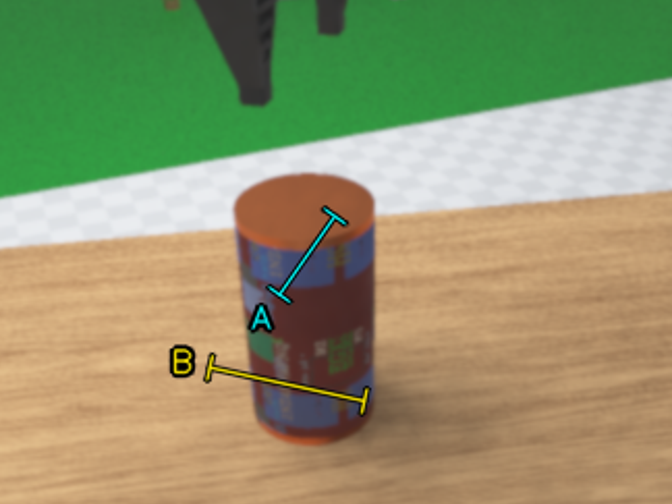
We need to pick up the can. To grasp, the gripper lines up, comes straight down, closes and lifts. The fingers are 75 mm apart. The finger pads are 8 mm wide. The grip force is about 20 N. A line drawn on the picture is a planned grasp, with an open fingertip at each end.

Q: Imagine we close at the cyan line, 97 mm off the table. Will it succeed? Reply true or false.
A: true
